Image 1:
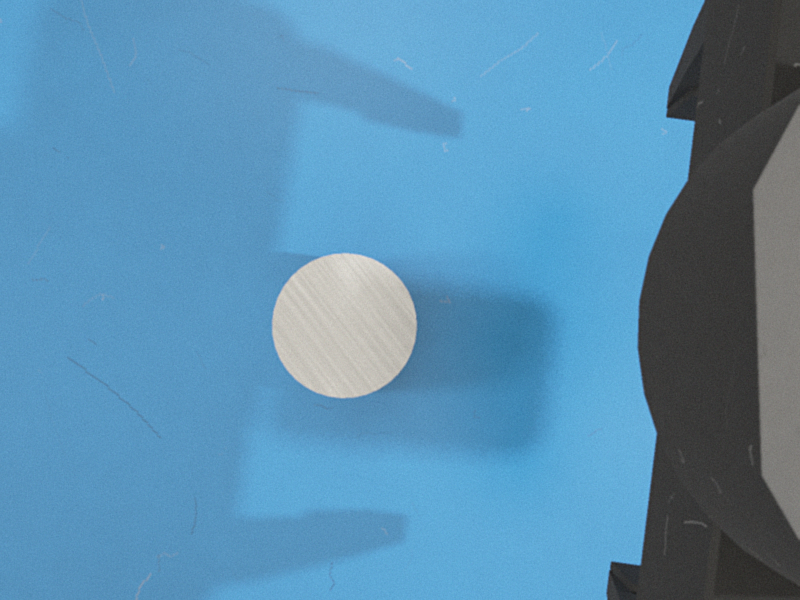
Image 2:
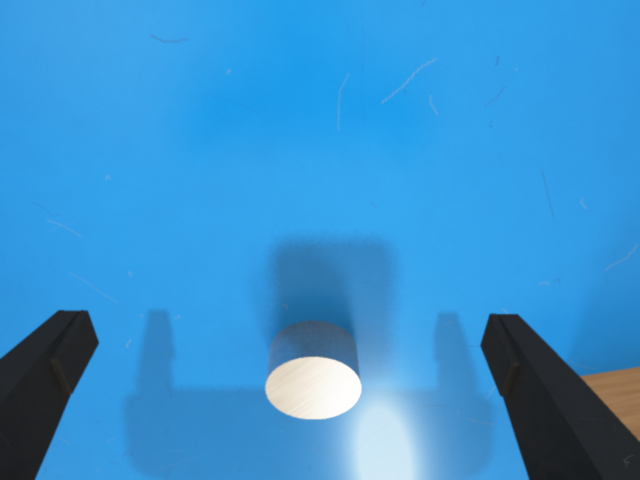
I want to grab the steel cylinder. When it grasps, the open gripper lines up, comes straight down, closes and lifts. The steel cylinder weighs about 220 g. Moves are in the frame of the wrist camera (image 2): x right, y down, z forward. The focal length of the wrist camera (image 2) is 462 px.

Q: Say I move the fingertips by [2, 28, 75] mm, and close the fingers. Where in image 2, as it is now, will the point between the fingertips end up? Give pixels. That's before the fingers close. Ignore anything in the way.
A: [306, 360]

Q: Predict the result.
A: It's held firmly, and lifts cleanly.
